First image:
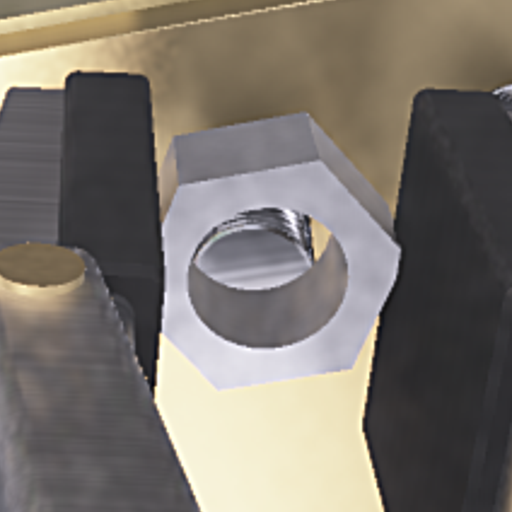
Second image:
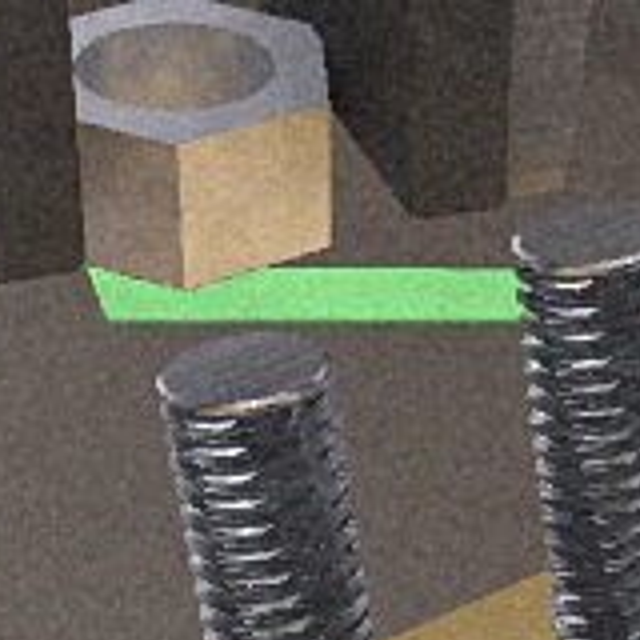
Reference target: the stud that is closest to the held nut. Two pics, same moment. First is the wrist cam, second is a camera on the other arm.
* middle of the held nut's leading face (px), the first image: (256, 223)
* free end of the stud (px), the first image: (252, 285)
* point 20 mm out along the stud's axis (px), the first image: (253, 389)
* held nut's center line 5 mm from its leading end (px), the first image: (262, 255)
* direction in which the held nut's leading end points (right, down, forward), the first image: [0.04, -0.45, 0.89]
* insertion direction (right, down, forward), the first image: [0.13, -0.31, 0.94]
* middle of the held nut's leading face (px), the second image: (181, 212)
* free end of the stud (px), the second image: (243, 367)
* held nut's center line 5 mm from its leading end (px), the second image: (177, 127)
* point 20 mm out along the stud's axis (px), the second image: (181, 2)
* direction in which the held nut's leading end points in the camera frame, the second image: [-0.04, 0.73, 0.69]
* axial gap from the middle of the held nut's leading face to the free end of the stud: 6.6 mm
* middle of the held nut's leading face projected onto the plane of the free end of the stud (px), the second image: (201, 323)
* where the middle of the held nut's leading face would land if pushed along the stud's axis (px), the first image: (255, 197)

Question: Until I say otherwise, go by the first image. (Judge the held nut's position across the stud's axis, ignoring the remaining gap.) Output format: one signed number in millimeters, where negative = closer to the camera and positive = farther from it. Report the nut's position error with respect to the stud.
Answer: -7.1

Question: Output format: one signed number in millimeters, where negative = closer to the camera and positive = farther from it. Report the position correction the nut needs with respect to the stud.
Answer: 7.1

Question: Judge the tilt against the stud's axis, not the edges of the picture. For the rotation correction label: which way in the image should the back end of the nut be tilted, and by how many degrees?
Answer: Left, 4°

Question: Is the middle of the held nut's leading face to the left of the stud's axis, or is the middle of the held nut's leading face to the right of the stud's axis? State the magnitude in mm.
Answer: right, 0.4 mm

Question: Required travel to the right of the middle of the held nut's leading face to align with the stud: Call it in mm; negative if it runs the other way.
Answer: -0.4

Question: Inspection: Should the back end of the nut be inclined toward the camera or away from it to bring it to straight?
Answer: The back end should be inclined 9° toward the camera.

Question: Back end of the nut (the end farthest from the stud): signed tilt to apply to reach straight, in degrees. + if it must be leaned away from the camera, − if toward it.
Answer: -9°

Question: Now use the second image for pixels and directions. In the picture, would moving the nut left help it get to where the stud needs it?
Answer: No

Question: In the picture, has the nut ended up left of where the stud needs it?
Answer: Yes
